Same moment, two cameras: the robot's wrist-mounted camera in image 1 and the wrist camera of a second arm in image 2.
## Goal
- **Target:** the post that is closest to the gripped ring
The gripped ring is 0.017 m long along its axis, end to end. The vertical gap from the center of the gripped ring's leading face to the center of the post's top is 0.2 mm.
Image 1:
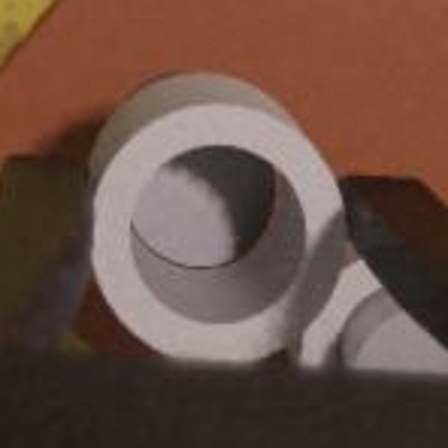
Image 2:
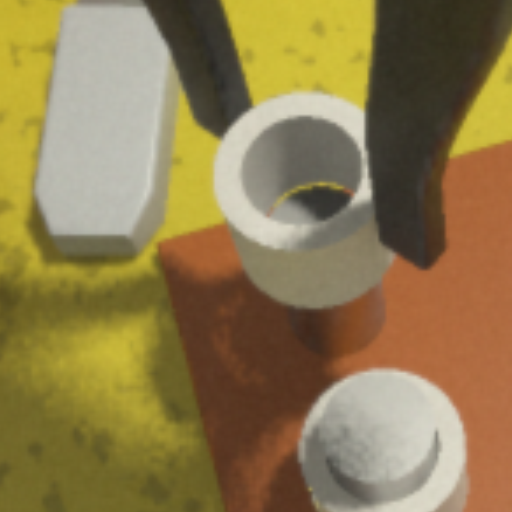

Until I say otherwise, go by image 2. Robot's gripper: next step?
It's lined up and straight, so slide it straight on.
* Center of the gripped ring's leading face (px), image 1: [200, 188]
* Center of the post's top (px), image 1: [200, 188]
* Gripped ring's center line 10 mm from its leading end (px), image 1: [210, 214]
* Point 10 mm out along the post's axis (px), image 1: [210, 213]
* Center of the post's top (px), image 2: [318, 234]
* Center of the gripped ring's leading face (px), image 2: [318, 233]
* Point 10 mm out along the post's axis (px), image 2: [309, 198]
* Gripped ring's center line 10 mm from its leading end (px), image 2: [309, 197]
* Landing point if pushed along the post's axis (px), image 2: [318, 234]
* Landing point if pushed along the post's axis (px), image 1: [200, 188]
